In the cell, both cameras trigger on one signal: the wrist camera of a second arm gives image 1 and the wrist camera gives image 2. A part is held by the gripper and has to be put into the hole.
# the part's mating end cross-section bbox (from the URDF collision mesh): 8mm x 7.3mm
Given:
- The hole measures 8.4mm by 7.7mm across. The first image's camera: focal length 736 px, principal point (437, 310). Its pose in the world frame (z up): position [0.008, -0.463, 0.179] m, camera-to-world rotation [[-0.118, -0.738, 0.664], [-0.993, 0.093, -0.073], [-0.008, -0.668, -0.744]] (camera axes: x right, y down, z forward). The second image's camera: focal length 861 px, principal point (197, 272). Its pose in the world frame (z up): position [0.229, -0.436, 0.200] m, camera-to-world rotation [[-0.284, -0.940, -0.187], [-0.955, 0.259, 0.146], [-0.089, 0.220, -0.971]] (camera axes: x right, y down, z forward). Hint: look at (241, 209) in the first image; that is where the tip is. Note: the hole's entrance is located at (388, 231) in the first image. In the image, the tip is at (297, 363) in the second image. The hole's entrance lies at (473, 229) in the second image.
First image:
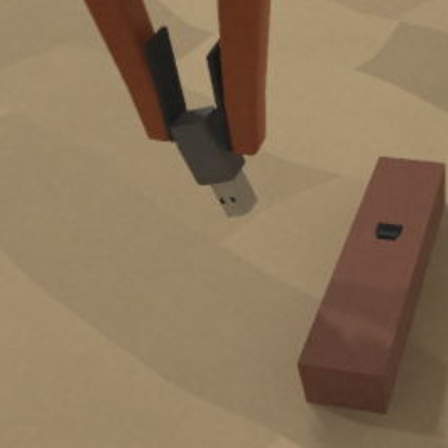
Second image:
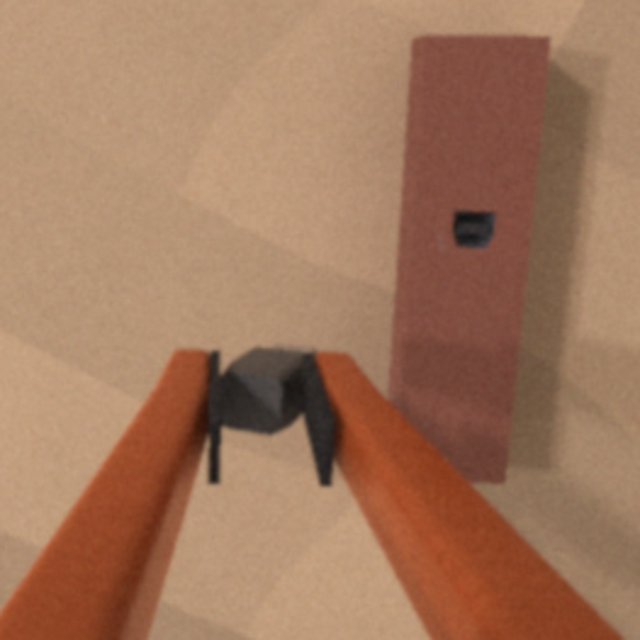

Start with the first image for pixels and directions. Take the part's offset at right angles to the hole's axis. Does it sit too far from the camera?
No.
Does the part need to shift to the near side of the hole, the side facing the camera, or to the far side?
far
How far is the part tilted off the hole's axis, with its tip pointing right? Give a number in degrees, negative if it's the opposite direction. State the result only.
+13
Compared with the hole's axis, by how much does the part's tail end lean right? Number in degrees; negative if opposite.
-13
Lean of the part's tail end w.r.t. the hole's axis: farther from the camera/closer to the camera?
farther
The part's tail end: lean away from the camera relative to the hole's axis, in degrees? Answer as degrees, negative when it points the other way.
+11
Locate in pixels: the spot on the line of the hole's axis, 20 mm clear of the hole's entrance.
(384, 182)
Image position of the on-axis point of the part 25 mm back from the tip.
(200, 132)
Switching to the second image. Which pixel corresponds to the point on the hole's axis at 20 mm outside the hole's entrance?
(497, 247)
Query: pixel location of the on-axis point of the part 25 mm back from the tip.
(257, 396)
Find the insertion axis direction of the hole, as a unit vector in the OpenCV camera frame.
[0.09, -0.22, 0.97]
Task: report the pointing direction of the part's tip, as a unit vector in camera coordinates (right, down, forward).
[0.37, -0.12, 0.92]
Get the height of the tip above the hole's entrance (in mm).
23.3 mm
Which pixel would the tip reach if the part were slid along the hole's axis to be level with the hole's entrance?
(294, 329)
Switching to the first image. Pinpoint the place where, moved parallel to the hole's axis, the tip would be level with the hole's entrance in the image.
(257, 267)
